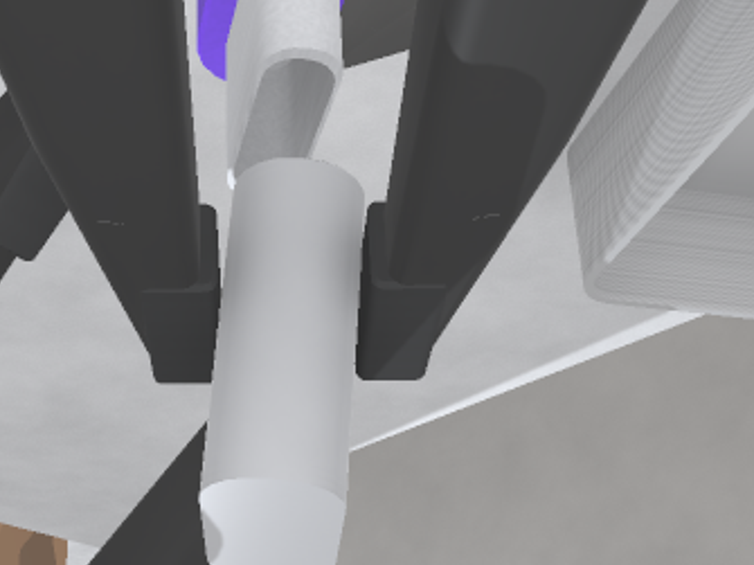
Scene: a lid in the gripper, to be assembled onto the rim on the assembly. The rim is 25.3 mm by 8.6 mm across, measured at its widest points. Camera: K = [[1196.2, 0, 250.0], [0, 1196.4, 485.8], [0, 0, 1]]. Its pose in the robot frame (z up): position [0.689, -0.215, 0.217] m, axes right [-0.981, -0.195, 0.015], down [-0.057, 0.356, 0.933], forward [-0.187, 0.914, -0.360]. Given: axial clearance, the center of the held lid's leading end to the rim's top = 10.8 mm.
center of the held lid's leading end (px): (296, 243)
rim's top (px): (281, 130)
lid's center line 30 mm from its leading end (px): (274, 504)
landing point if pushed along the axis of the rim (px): (293, 159)
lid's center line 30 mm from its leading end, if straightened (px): (305, 506)
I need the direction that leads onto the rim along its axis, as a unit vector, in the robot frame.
[0.00, 0.00, -1.00]
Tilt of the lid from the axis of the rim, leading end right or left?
right
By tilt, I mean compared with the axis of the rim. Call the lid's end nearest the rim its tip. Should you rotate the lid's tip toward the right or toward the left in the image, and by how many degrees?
Toward the left, 6°
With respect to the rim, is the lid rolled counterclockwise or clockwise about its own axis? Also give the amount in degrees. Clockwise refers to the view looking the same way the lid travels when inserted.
counterclockwise, 12 degrees
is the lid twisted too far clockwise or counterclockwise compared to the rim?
counterclockwise
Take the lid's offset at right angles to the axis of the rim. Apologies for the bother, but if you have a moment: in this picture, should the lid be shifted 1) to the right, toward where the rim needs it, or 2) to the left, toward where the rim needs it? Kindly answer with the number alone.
2
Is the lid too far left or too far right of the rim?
right
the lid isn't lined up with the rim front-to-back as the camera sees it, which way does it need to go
forward, toward the camera
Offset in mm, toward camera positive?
-5.2 mm
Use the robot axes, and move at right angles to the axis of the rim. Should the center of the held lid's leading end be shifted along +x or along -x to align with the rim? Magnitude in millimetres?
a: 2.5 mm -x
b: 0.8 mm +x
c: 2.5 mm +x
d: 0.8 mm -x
c
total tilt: 6 degrees
